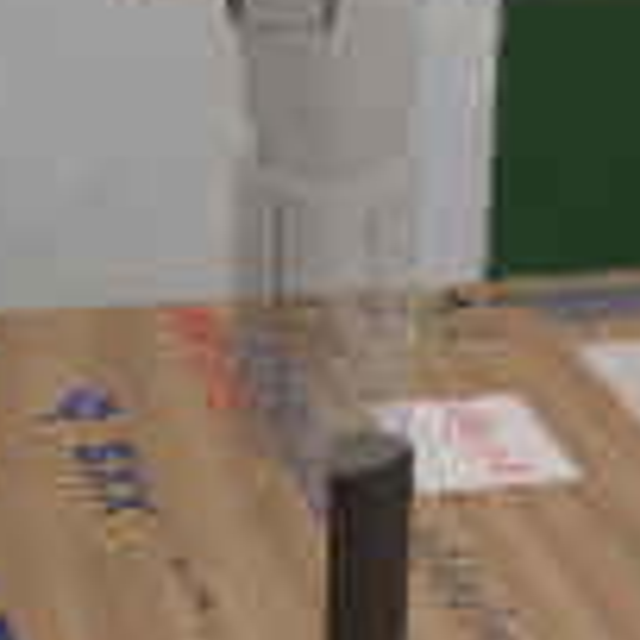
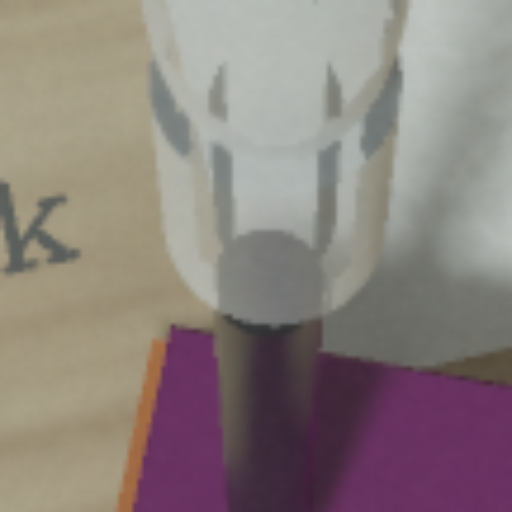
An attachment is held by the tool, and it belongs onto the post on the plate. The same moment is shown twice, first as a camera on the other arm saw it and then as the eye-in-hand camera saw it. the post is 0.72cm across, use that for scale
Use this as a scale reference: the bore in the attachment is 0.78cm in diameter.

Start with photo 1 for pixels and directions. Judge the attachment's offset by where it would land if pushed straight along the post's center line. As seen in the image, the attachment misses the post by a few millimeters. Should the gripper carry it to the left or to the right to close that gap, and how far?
To the right, 4.1 mm
